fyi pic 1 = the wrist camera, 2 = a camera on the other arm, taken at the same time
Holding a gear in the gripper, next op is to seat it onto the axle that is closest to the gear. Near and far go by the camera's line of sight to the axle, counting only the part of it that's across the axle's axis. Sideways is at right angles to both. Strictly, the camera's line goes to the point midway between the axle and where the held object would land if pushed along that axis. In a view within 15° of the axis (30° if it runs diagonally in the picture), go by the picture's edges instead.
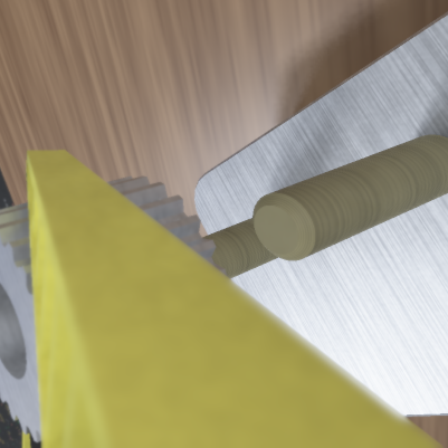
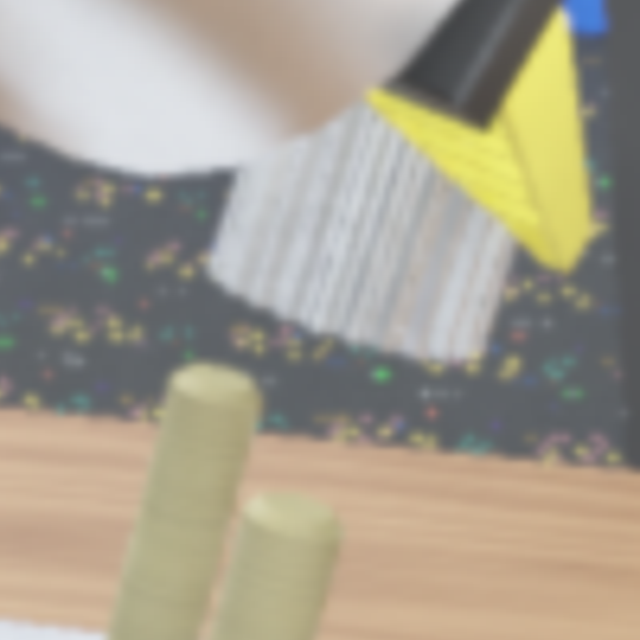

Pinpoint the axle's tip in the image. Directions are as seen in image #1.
(275, 229)

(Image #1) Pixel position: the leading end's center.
(155, 275)

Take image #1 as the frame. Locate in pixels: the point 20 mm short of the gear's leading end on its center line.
(22, 319)

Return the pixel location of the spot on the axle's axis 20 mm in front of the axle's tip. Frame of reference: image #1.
(167, 274)

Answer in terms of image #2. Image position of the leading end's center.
(346, 308)

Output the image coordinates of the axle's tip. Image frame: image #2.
(297, 505)

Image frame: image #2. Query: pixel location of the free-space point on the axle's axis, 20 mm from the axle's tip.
(349, 312)

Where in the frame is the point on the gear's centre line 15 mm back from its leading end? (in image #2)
(392, 162)

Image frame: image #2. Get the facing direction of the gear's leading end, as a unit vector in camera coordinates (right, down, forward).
[-0.31, 0.94, 0.15]

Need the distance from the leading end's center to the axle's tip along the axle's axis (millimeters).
19.5 mm

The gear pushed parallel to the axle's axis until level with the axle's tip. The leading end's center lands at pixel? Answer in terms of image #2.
(296, 494)

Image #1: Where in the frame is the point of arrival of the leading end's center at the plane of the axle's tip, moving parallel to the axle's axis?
(257, 233)

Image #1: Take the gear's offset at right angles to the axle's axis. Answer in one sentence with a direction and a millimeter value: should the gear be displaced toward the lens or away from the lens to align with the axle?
It should be displaced 3.2 mm toward the lens.

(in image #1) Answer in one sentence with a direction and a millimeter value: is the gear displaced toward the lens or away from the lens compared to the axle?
It is displaced 3.2 mm away from the lens.

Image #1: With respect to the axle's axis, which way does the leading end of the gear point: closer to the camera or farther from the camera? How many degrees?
Closer, 2°

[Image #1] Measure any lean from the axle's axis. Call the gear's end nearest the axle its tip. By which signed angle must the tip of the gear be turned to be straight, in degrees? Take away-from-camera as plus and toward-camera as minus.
+2°

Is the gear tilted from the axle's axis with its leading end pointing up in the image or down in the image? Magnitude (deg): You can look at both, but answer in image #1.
Down, 3°

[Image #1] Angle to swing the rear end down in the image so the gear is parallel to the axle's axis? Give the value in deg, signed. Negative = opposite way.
3

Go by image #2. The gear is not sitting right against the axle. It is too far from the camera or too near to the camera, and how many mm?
Too far from the camera, by 3.3 mm.
